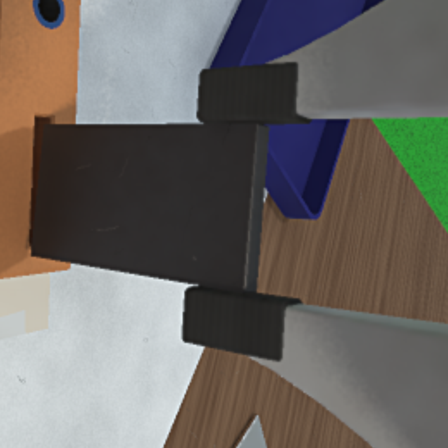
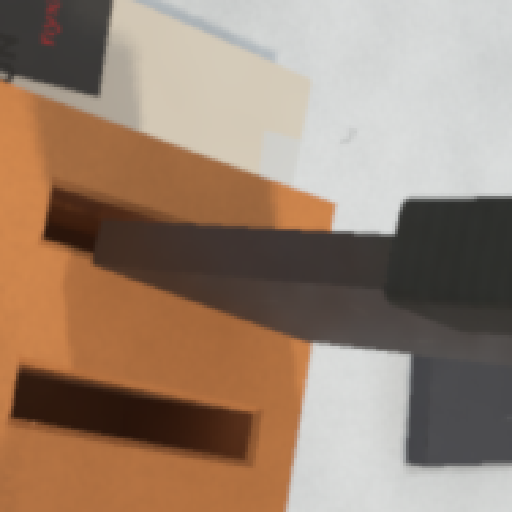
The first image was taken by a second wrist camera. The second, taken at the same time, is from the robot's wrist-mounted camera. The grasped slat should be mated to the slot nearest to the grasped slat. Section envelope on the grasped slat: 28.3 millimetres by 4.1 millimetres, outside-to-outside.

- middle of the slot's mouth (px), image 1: (42, 181)
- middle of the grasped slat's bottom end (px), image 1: (44, 190)
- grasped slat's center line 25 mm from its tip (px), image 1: (129, 197)
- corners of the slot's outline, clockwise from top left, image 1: (36, 115), (52, 117), (47, 245), (30, 247)
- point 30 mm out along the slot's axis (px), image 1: (145, 185)
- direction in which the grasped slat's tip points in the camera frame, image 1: [-0.81, -0.02, 0.58]
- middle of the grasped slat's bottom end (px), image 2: (209, 284)
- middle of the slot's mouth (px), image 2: (172, 249)
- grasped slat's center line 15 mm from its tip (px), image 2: (323, 295)
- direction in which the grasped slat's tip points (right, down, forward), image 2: [-0.83, -0.03, 0.55]
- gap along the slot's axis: 4.0 mm
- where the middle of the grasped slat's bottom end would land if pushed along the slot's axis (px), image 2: (181, 283)
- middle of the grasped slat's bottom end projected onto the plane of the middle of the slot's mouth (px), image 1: (31, 189)

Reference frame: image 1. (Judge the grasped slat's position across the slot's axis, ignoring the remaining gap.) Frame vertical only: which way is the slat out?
Toward the bottom

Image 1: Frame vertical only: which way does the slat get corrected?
Toward the top

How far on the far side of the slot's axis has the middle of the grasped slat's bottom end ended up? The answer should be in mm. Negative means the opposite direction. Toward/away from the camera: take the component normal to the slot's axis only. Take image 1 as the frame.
-2.9

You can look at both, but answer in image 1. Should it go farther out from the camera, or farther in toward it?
Farther out from the camera, 2.9 mm.

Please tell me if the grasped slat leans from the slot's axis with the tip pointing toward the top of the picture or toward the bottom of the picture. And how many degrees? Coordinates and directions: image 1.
1° up

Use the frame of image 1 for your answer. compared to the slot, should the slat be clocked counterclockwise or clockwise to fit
counterclockwise

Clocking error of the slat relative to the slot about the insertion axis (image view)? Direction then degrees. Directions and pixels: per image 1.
CW 4 deg

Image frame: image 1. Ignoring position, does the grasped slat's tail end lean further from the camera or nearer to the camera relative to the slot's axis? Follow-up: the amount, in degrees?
1° nearer

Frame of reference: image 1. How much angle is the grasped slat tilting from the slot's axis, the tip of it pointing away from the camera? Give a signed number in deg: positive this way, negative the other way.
1

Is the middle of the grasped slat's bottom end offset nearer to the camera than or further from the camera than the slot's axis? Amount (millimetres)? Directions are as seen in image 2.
1.3 mm further

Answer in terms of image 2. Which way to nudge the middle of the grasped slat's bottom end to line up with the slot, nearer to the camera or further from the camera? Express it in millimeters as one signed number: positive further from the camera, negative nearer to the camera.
-1.3
